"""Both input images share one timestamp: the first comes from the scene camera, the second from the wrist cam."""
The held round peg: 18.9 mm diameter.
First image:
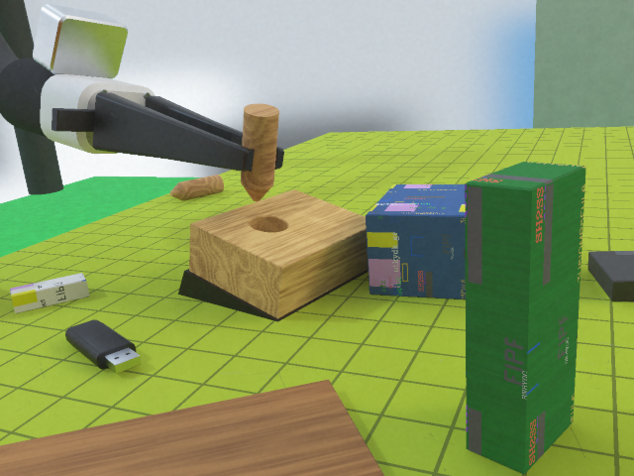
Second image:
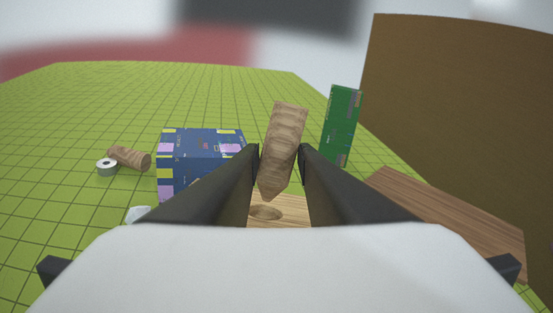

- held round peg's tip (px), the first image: (256, 199)
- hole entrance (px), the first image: (268, 223)
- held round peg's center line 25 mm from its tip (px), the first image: (258, 160)
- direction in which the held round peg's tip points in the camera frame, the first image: [-0.10, 0.84, 0.53]
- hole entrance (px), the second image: (264, 211)
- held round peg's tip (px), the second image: (266, 200)
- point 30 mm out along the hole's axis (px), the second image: (272, 164)
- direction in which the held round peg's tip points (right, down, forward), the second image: [-0.26, 0.96, 0.13]
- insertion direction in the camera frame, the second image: [-0.15, 0.97, 0.21]
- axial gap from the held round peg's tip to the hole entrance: 11 mm
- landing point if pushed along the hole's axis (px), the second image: (263, 219)
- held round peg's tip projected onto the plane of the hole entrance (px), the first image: (254, 217)
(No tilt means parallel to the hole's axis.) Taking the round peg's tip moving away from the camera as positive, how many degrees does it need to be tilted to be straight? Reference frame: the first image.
-7.5°
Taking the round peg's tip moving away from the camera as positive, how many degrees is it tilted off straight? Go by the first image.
7.5°
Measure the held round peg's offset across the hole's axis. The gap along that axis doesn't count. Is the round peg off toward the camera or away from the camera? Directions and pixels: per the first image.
away from the camera
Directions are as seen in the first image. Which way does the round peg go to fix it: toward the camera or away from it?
Toward the camera, 7 mm.
